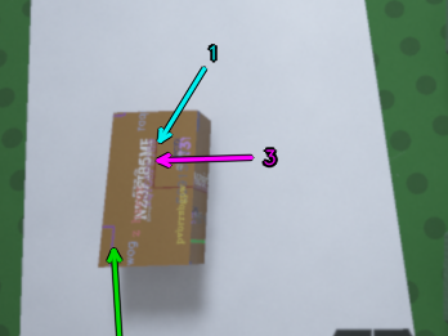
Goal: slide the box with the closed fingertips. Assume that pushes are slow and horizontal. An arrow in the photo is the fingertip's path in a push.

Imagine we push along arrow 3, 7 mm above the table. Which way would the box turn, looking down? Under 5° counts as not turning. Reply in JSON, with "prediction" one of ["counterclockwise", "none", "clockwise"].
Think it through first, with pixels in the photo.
The push goes from [251, 157] to [158, 160].
In the photo, it goes mostly left.
The center of mass is at [159, 188].
The push's line passes above the center of mass.
Pushing left, above the center of mass, turns it counterclockwise.
Answer: {"prediction": "counterclockwise"}
